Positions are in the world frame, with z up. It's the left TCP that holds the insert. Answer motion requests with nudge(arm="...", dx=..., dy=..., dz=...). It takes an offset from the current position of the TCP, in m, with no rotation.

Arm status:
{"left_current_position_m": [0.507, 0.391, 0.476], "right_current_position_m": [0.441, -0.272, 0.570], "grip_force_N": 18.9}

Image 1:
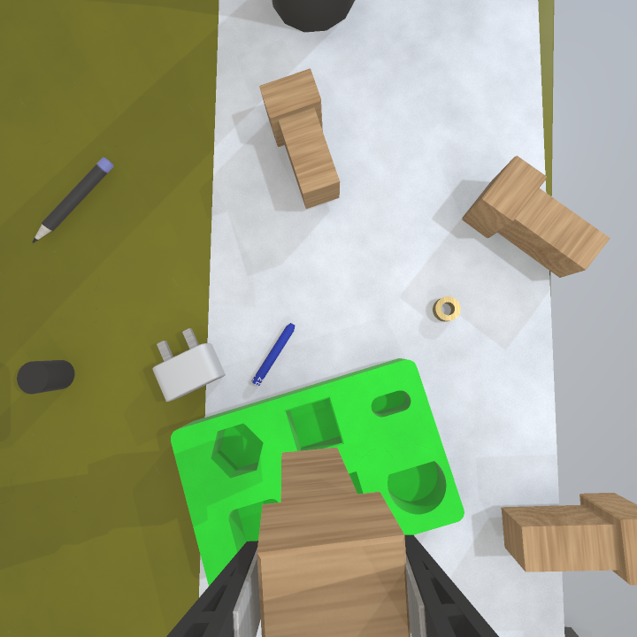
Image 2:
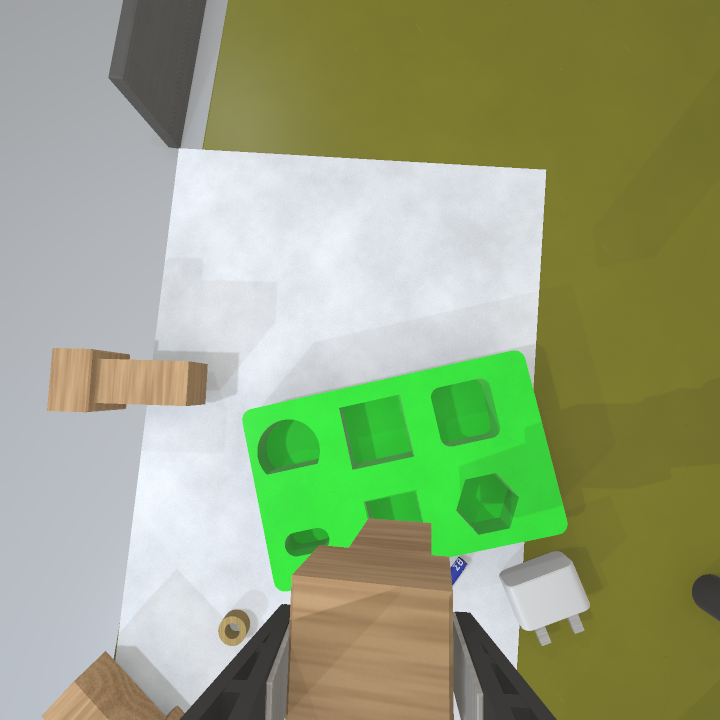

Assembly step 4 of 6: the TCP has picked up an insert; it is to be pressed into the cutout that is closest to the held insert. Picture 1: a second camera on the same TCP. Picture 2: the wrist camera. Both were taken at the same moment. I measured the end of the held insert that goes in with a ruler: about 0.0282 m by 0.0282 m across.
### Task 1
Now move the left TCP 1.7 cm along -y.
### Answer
nudge(arm="left", dx=0.000, dy=-0.017, dz=0.000)
